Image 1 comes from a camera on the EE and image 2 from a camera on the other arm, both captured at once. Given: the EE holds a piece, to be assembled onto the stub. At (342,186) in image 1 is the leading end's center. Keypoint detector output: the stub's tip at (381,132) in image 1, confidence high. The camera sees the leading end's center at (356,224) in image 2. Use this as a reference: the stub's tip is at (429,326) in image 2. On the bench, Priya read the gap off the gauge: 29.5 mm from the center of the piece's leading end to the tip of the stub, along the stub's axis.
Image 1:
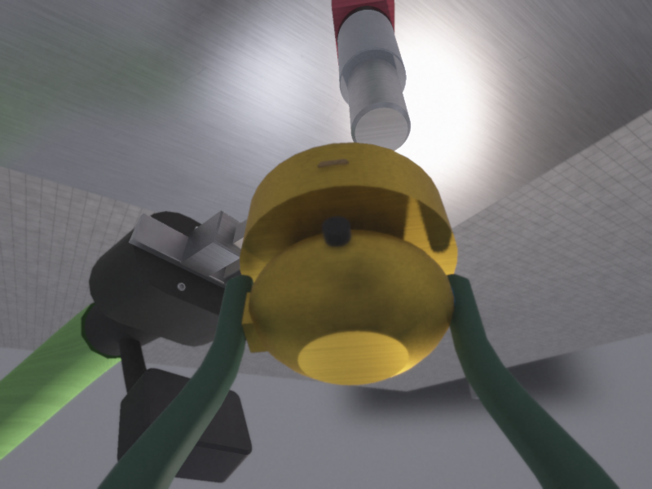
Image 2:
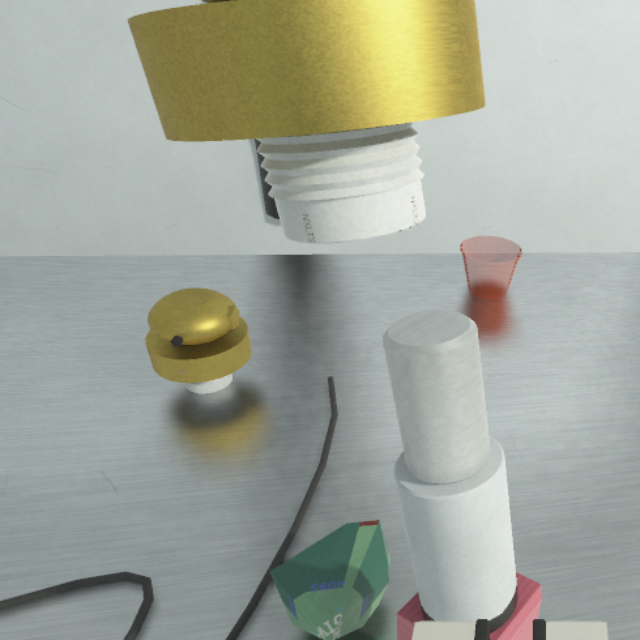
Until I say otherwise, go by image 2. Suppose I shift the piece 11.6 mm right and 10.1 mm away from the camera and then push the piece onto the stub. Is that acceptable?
No. Swing the piece's tail end 2° toward the camera, pivoting on its leading end. Then make that move, and push it straight on.
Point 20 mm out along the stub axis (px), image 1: (386,163)
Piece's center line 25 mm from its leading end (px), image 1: (345,239)
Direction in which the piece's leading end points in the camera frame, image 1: [-0.01, -0.71, 0.70]
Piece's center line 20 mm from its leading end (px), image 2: (334,117)
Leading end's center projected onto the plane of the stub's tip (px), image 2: (382,353)
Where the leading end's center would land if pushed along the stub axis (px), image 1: (340,137)
